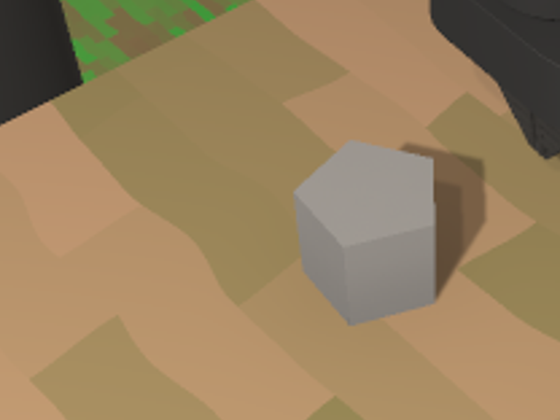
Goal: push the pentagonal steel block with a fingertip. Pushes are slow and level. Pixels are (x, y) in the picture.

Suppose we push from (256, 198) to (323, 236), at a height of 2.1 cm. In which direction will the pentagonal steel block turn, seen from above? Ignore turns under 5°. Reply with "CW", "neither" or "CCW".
CCW
